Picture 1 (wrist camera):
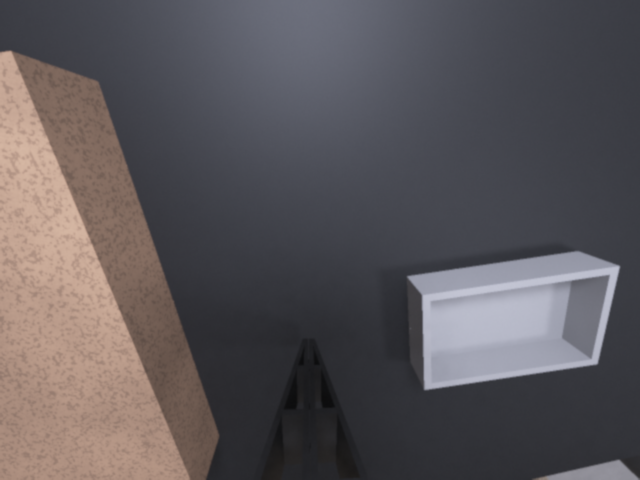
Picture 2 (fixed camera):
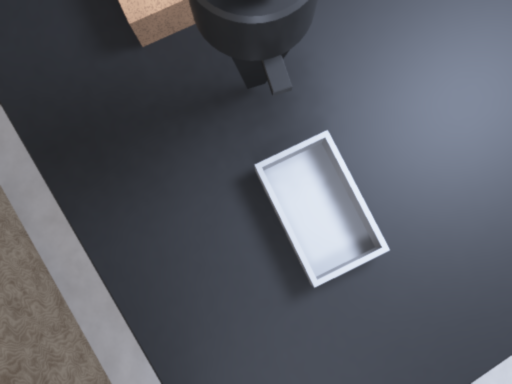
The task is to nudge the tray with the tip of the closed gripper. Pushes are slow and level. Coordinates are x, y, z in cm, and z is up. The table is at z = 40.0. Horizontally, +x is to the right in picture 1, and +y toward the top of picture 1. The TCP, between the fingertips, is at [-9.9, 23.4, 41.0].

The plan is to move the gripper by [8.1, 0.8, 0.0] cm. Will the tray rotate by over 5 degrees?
No.

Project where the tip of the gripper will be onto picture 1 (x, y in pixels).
[450, 332]

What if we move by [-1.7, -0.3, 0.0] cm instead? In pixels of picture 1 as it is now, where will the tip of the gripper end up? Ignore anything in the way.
[278, 353]

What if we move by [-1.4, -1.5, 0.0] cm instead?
[284, 371]

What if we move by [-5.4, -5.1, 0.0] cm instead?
[221, 420]

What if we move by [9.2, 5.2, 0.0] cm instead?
[483, 261]
